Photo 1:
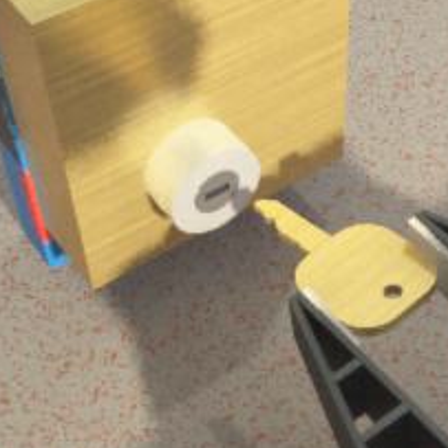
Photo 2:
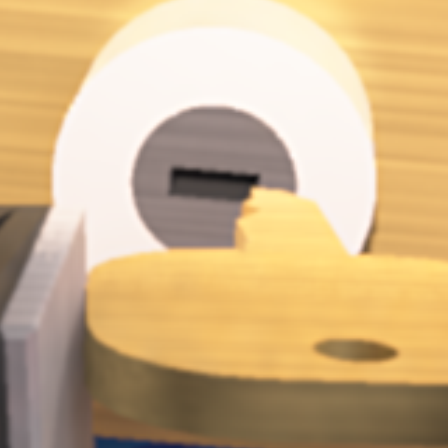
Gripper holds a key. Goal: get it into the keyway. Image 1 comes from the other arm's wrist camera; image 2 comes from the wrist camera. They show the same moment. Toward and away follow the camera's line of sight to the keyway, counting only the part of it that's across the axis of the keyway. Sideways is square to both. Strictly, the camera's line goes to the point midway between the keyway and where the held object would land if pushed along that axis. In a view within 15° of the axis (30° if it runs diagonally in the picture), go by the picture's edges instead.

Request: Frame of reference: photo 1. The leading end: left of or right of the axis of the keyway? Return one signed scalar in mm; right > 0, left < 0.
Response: 4.4
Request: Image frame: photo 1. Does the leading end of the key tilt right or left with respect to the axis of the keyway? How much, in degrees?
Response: 10° left
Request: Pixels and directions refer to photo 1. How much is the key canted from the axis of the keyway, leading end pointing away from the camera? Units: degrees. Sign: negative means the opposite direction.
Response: 3
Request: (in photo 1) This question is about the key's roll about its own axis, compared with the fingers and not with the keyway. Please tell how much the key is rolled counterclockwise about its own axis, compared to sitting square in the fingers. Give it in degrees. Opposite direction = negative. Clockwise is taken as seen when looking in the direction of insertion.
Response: -4
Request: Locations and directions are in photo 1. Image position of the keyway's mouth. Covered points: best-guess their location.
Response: (217, 191)
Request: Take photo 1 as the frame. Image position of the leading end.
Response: (257, 205)
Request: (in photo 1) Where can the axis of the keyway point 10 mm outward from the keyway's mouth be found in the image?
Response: (242, 219)
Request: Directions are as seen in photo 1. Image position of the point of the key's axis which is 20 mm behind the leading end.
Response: (322, 248)
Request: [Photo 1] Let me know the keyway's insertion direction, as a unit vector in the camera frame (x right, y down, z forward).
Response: [-0.59, -0.59, 0.55]
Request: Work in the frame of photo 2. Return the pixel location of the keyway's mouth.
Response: (214, 184)
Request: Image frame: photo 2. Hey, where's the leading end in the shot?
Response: (264, 203)
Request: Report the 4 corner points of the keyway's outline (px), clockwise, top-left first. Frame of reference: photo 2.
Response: (170, 165), (260, 173), (257, 203), (168, 195)
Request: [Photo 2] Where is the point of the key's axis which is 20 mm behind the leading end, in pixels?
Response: (300, 275)
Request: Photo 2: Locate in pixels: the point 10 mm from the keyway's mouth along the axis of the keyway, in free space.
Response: (205, 230)
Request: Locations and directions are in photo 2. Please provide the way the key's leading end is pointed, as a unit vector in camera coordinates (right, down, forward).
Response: [-0.14, -0.13, 0.98]
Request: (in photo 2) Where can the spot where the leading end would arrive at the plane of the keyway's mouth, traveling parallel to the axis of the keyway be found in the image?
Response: (269, 157)
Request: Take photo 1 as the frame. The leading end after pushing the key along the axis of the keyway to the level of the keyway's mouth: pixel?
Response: (230, 177)
